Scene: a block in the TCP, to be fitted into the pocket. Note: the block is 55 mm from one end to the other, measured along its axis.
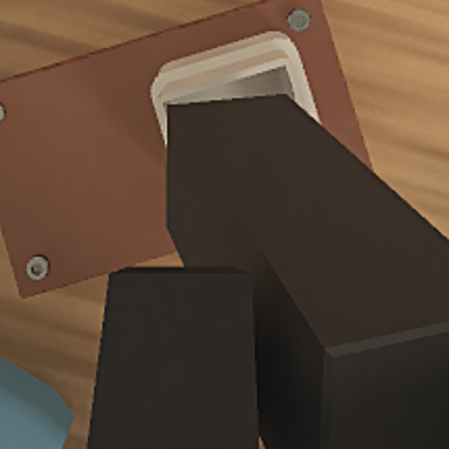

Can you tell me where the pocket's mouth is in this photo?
[242, 146]

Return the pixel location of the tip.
[225, 156]

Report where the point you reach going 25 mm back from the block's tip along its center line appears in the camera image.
[288, 243]

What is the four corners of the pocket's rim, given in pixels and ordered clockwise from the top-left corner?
[162, 102], [285, 64], [324, 190], [199, 227]

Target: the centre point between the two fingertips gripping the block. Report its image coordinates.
[361, 310]

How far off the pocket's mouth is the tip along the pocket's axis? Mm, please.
6.7 mm

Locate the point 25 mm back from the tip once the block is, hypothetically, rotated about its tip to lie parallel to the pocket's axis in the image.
[225, 214]

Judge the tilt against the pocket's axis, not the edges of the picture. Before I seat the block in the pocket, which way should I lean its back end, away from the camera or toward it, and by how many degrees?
Toward the camera, by 11 degrees.

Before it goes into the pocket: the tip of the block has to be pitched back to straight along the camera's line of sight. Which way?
Away from the lens

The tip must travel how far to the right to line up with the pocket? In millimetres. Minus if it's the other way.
2.9

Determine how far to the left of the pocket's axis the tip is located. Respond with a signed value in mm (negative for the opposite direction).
2.9

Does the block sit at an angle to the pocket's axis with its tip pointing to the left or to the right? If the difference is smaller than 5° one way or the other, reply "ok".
Left

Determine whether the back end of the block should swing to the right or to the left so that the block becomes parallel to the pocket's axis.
Left

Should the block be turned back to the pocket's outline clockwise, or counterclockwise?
counterclockwise

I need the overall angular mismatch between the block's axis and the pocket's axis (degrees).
21
